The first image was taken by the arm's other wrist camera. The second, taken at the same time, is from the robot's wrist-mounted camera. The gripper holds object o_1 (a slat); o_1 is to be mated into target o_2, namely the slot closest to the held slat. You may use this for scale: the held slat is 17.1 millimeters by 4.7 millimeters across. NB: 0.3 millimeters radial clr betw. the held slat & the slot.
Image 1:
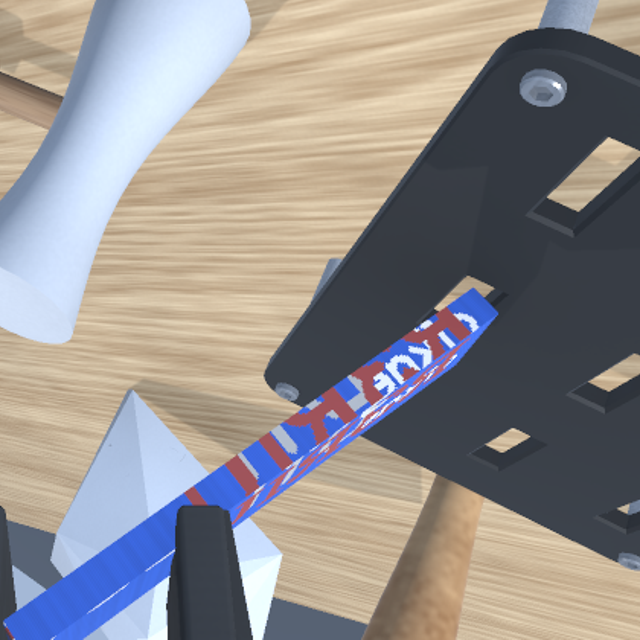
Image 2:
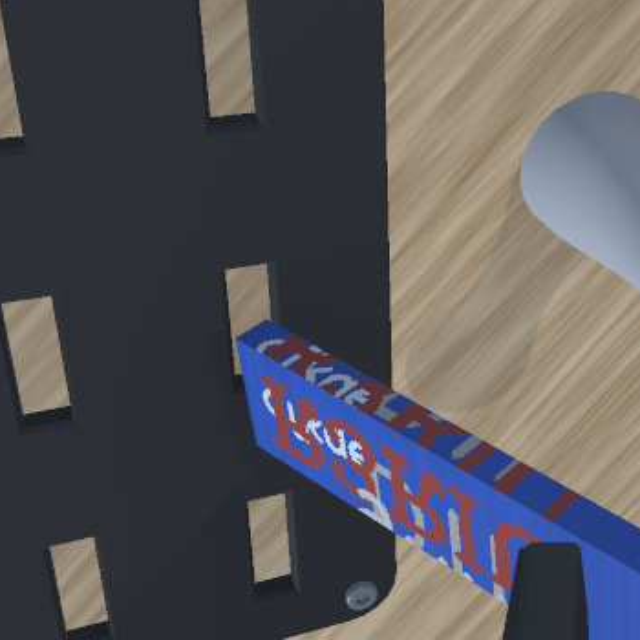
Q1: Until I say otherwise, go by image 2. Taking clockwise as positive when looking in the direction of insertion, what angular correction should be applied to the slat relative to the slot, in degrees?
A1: 5.4°
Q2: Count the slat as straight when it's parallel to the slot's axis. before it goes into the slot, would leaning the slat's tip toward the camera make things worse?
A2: yes
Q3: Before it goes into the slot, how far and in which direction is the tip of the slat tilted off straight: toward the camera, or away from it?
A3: 4.9° toward the camera
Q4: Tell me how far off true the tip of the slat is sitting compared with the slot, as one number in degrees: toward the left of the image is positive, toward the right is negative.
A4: 28.5°
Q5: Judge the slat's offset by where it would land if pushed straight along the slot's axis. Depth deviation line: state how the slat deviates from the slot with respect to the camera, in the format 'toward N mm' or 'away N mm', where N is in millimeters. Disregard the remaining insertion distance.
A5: away 5 mm
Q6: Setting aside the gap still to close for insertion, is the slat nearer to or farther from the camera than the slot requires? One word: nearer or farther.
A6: farther
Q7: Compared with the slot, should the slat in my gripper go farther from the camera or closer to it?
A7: It should go closer to the camera.
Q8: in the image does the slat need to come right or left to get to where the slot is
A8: right
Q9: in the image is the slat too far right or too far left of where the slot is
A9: too far left
